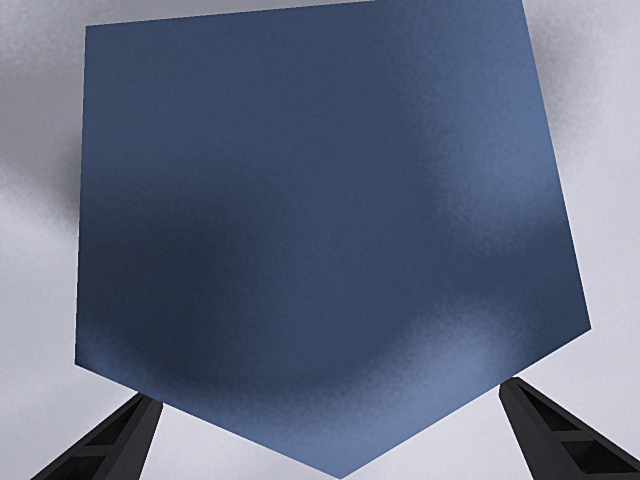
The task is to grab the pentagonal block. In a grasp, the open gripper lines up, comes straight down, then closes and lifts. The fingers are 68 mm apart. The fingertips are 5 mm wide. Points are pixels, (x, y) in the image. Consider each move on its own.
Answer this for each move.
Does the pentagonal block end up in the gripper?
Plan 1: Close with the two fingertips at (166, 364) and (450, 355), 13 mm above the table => No.
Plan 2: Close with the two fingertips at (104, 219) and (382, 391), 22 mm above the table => Yes.
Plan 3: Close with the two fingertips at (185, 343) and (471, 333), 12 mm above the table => No.
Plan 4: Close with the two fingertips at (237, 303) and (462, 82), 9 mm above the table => No.
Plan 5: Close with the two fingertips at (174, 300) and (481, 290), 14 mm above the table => No.
